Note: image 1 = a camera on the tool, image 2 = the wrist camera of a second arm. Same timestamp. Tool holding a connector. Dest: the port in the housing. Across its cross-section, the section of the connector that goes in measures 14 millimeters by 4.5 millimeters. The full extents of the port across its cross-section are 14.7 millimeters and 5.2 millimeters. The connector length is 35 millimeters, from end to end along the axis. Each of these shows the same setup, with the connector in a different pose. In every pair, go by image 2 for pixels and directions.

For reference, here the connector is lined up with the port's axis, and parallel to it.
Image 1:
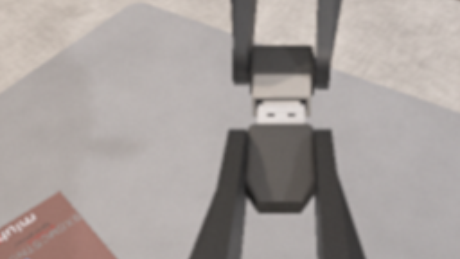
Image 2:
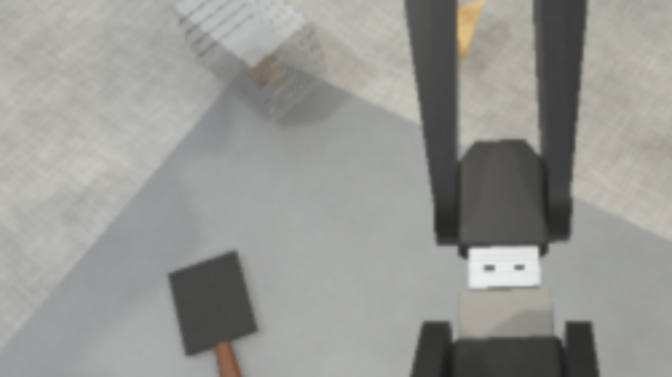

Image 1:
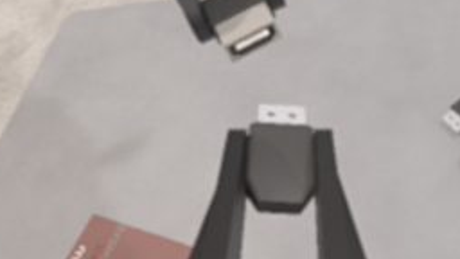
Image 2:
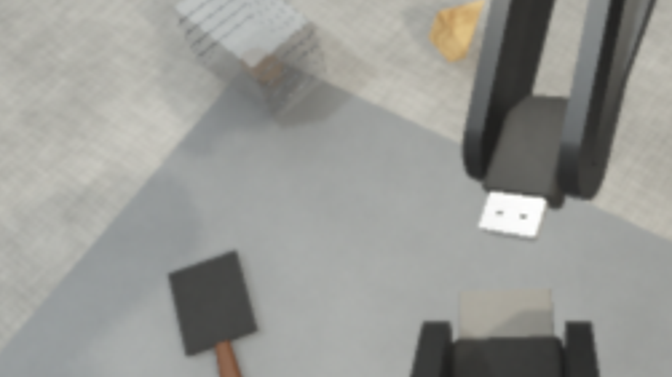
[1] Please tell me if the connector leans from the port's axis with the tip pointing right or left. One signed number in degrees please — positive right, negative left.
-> -19
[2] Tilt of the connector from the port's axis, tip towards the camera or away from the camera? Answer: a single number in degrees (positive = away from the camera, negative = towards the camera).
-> 11
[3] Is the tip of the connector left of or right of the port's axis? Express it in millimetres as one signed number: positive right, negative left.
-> 1.5
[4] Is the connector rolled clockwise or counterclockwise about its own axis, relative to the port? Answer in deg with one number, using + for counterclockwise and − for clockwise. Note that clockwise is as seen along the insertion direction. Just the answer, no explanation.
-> -24
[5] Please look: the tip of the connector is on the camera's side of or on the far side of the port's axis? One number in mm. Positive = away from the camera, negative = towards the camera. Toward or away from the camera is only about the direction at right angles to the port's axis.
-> 12.1
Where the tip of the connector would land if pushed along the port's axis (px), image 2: (513, 320)
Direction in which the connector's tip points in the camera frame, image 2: [-0.28, 0.88, -0.39]

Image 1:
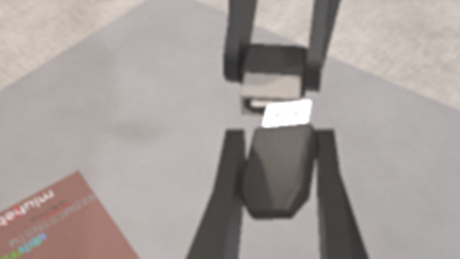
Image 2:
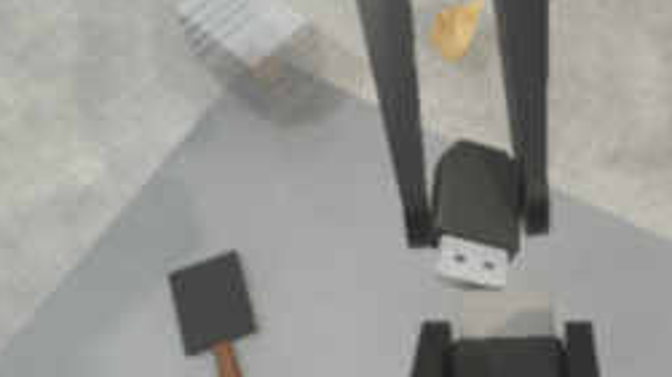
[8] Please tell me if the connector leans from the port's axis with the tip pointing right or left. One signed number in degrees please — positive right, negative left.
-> -5
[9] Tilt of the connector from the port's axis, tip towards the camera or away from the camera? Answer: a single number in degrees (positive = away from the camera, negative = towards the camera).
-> -8
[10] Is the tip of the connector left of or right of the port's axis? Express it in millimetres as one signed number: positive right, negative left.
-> -7.2
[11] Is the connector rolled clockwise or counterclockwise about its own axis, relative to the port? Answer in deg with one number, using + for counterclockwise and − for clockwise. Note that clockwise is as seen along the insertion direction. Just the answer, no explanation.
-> 21
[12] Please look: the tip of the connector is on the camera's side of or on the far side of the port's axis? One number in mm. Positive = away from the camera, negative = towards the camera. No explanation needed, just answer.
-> -2.4
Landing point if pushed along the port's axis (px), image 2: (469, 294)
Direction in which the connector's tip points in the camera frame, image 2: [-0.03, 0.74, -0.67]

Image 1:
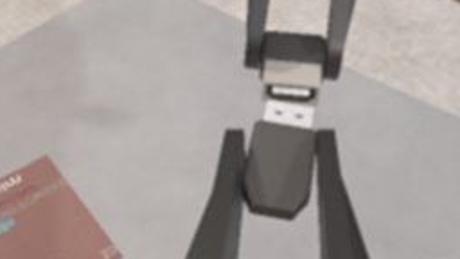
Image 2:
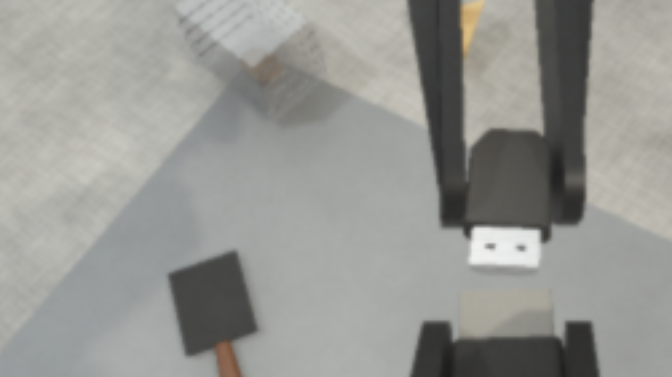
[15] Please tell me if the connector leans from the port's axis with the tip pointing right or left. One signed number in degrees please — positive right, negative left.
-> -5
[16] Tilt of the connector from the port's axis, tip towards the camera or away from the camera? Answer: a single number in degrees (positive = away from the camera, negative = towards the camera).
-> -5
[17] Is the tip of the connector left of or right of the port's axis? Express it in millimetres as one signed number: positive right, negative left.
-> 0.0
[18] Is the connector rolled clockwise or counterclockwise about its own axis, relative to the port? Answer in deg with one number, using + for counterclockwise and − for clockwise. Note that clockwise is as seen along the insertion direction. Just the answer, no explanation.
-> -1
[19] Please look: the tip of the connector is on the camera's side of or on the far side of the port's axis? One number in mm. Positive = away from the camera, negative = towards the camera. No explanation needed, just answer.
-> 0.1
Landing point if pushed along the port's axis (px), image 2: (505, 298)
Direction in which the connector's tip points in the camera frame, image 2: [-0.05, 0.78, -0.63]
